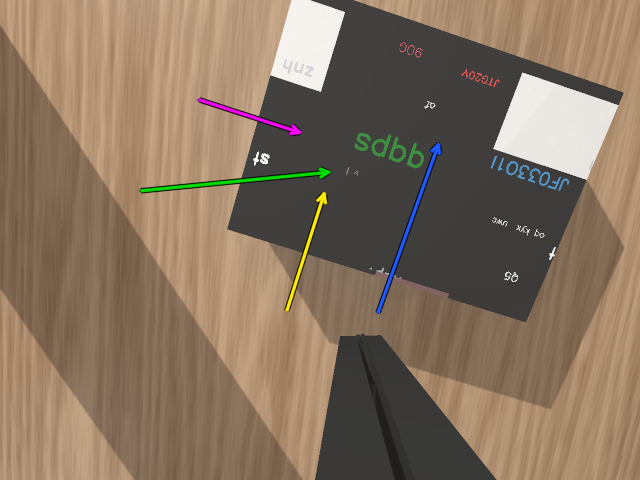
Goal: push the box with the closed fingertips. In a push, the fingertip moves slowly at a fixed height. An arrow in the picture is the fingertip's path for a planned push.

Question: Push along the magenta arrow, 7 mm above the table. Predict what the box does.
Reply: It slides along with almost no turn.
